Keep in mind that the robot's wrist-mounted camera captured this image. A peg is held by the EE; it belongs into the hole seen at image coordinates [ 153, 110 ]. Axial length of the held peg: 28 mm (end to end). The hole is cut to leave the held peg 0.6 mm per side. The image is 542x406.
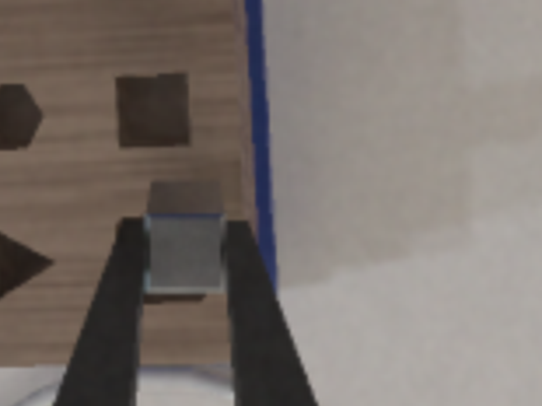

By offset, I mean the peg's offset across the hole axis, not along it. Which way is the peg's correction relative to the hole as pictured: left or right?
Left
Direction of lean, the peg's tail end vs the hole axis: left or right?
Right
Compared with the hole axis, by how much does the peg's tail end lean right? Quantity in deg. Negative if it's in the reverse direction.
6
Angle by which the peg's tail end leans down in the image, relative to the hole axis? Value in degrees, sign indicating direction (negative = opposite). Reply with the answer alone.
0
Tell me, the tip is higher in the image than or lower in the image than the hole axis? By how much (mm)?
15 mm lower
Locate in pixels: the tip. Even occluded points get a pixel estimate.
(185, 212)
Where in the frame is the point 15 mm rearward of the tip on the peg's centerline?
(185, 232)
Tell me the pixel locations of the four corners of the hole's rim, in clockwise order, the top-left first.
(115, 76), (187, 73), (191, 145), (119, 148)
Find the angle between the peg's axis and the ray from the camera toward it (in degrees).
11
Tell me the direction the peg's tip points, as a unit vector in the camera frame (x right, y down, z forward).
[0.00, -0.03, 1.00]
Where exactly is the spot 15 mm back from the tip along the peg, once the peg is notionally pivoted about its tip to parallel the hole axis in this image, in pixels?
(174, 232)
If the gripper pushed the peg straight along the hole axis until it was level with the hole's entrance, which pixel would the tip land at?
(189, 205)
